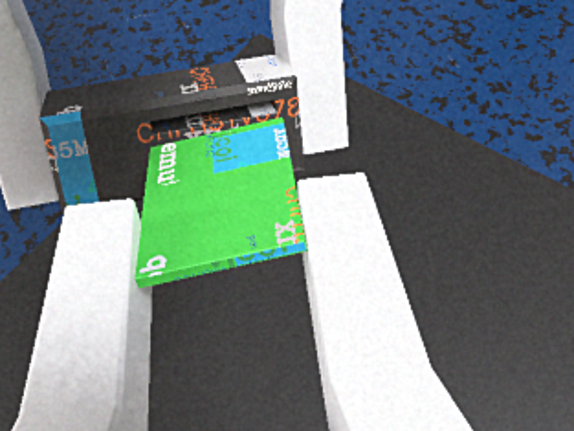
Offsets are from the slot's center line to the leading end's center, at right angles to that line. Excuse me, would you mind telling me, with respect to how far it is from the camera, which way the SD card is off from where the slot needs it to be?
Too near the camera
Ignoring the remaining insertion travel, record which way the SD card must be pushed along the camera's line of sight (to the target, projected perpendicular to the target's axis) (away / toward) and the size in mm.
Away, 1.5 mm
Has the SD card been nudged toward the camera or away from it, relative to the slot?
Toward it
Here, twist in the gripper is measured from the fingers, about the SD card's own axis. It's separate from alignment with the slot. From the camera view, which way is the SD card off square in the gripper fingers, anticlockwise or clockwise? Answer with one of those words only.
anticlockwise
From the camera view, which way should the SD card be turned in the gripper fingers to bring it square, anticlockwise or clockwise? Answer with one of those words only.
clockwise
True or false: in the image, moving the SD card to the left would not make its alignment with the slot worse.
False
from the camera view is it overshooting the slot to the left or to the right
to the left
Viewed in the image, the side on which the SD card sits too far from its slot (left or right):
Left
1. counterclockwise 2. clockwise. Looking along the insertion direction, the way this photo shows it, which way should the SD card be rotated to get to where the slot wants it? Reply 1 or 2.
2
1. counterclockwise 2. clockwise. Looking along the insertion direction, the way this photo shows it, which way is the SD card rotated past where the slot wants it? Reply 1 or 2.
1
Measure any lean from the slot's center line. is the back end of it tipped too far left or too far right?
left
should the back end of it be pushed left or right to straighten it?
right
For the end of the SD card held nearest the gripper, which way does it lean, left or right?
left
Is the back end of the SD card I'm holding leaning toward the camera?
No.
